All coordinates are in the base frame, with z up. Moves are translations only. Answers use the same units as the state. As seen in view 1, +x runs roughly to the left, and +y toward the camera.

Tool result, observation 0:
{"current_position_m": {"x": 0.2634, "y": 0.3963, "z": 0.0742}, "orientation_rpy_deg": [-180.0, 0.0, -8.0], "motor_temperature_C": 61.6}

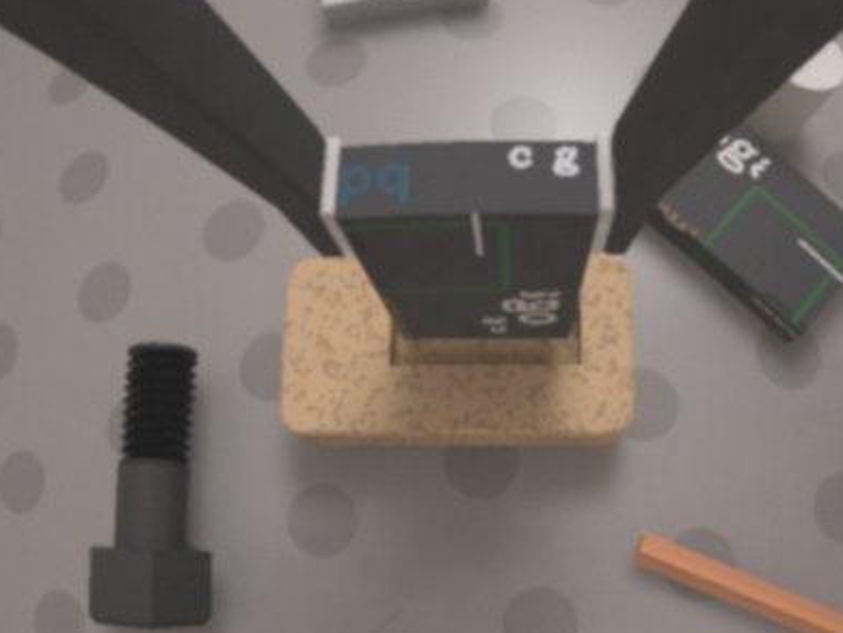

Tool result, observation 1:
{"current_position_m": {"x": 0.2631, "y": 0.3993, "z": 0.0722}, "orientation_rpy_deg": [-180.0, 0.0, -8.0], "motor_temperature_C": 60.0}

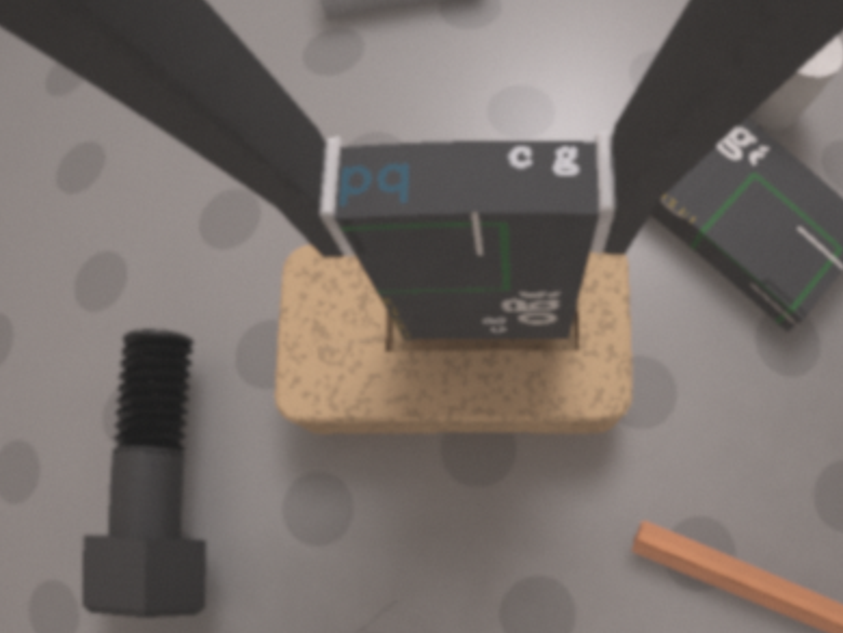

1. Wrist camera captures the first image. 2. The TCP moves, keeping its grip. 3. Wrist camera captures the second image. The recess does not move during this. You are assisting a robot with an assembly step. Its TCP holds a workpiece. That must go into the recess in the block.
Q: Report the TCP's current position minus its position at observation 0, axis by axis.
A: {"x": -0.0003, "y": 0.0030, "z": -0.0020}
